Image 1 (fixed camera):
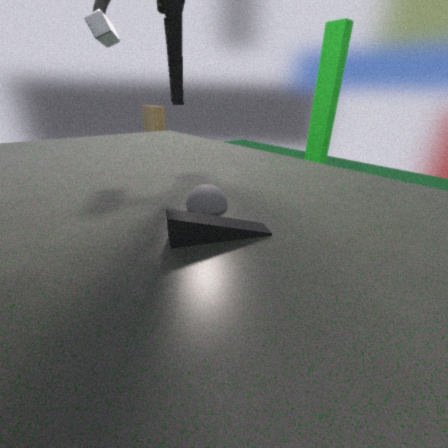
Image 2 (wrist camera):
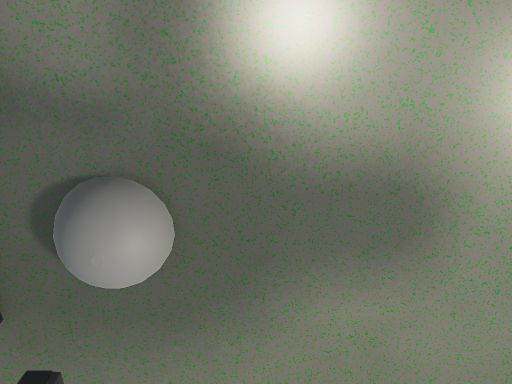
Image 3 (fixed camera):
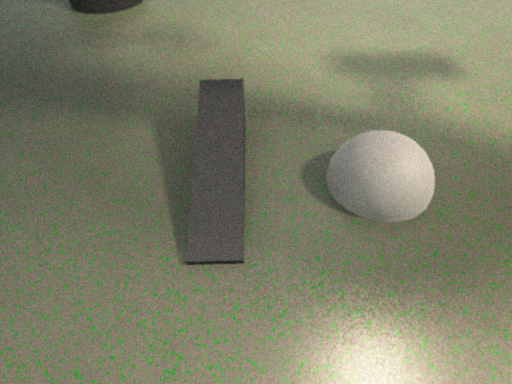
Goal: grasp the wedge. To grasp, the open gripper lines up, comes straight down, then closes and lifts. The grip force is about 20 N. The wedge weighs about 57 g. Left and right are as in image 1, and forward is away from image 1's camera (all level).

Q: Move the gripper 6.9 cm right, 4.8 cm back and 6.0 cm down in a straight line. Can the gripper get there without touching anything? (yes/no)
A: yes
